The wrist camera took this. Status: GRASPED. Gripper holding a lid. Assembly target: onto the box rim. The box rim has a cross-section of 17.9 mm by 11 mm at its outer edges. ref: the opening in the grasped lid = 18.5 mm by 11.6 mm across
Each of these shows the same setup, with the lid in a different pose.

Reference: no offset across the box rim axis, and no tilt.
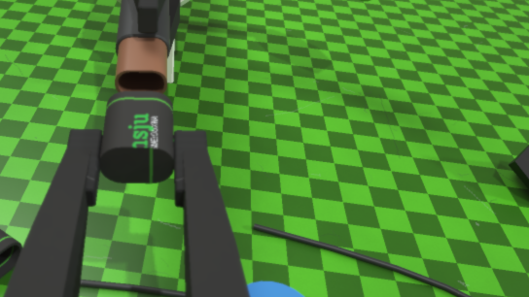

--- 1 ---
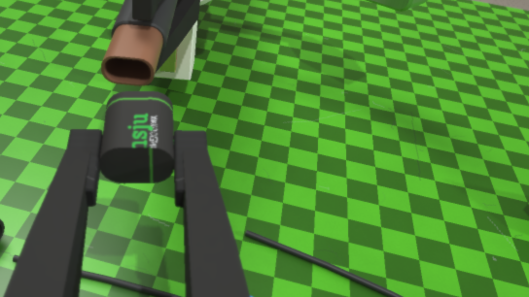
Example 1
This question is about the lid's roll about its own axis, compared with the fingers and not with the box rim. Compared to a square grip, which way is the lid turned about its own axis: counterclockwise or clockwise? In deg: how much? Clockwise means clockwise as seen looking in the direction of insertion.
Counterclockwise, 1°
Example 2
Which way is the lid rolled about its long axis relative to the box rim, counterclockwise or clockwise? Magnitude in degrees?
Counterclockwise, 2°

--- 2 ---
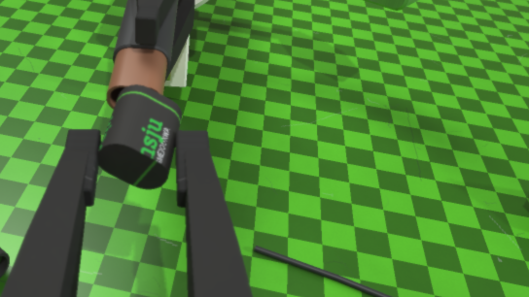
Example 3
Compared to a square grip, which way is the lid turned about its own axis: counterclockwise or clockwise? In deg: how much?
Clockwise, 28°
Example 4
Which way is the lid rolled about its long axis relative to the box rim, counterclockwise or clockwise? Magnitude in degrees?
Clockwise, 29°
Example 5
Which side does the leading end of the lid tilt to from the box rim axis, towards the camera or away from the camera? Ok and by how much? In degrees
Towards, 3°

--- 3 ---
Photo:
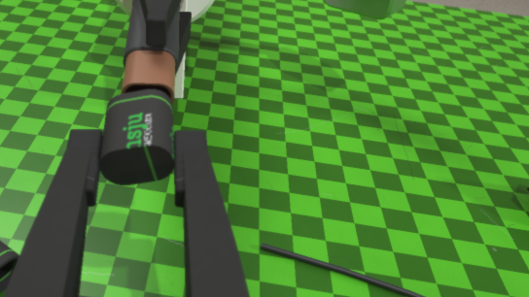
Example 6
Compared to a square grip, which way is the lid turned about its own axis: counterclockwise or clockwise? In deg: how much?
Counterclockwise, 13°
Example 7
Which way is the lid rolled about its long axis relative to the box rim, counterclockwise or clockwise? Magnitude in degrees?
Counterclockwise, 13°
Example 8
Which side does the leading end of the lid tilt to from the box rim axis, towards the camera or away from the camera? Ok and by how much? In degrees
Towards, 2°

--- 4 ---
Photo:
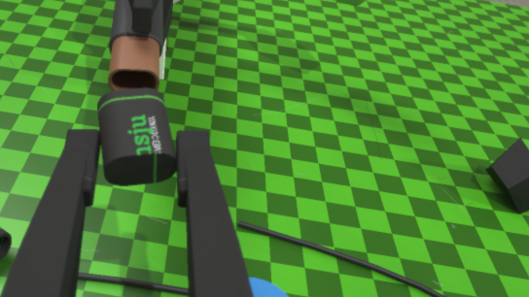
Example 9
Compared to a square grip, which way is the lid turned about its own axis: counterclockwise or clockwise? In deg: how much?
Clockwise, 1°
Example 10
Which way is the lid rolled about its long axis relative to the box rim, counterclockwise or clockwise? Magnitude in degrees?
Counterclockwise, 2°
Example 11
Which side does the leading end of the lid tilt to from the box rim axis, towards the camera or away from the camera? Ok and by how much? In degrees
Towards, 7°

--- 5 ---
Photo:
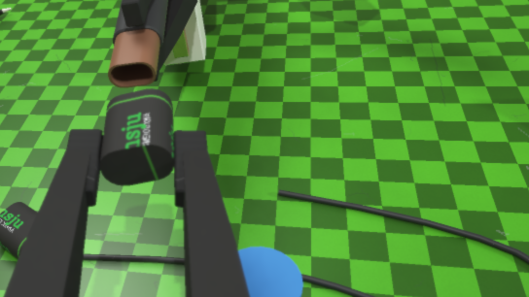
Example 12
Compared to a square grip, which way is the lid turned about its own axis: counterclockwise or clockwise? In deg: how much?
Counterclockwise, 16°
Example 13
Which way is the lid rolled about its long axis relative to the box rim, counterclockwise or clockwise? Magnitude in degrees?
Counterclockwise, 3°
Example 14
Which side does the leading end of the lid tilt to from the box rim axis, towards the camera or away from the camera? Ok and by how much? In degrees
Away, 4°

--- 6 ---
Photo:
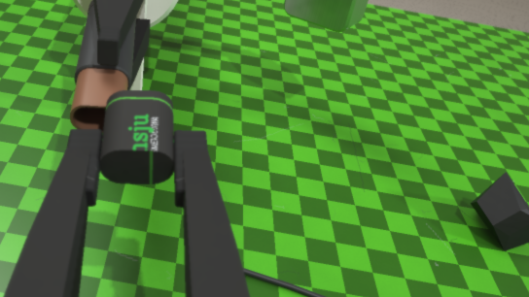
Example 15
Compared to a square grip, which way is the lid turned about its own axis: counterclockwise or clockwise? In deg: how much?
0°
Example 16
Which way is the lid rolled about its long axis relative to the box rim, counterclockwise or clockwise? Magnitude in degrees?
Counterclockwise, 3°
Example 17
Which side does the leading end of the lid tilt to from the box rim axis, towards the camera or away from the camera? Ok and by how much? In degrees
Towards, 3°

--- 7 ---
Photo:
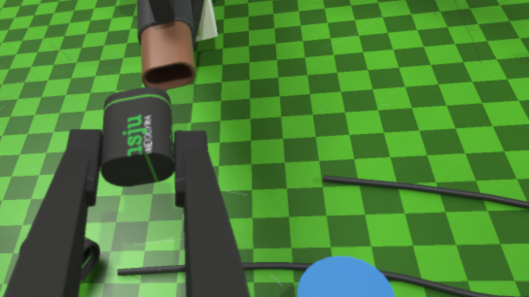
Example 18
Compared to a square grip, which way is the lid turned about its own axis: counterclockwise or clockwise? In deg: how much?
Counterclockwise, 14°
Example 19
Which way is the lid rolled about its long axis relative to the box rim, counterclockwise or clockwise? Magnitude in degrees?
Clockwise, 2°
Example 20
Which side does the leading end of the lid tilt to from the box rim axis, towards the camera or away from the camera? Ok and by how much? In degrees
0°
